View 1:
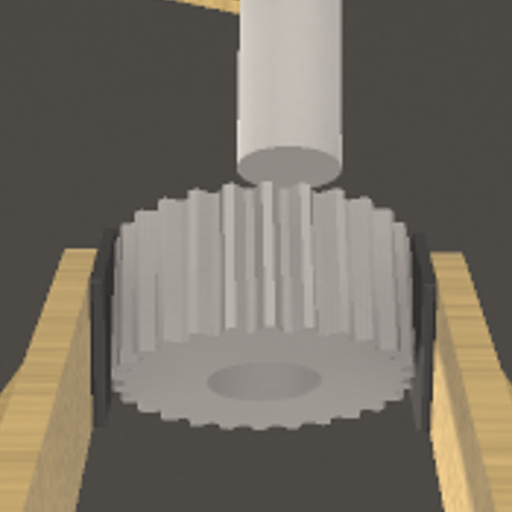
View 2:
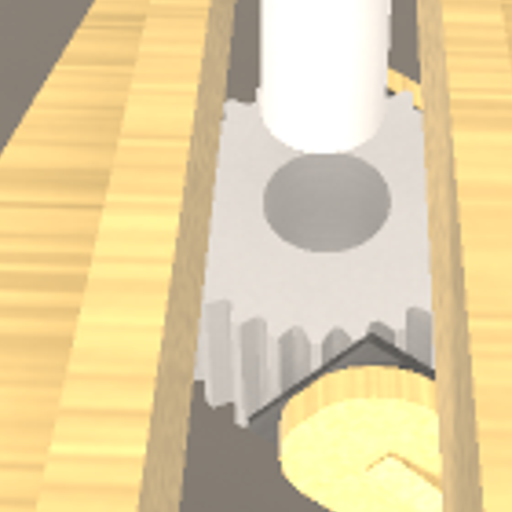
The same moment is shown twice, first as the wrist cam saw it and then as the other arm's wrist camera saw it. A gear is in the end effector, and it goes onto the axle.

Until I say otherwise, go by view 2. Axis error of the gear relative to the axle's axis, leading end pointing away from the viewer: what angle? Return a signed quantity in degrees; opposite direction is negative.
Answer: -2
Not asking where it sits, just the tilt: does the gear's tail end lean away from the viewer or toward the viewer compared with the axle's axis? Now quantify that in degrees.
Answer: Away, 2°
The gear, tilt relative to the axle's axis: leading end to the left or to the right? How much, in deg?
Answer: Left, 2°
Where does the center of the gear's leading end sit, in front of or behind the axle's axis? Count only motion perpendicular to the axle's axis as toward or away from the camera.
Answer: In front
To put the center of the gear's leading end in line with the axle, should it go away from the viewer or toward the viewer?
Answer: Away
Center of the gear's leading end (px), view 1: [261, 246]
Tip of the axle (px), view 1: [289, 168]
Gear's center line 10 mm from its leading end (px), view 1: [263, 340]
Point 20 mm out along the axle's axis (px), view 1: [287, 355]
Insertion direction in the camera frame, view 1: [0.02, -0.91, 0.42]
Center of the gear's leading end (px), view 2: [326, 200]
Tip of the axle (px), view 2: [323, 106]
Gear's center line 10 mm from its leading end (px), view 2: [328, 274]
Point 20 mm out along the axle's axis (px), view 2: [318, 262]
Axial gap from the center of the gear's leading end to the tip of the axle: 9 mm
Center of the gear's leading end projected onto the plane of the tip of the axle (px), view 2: [328, 129]
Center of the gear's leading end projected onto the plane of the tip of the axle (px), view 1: [262, 166]
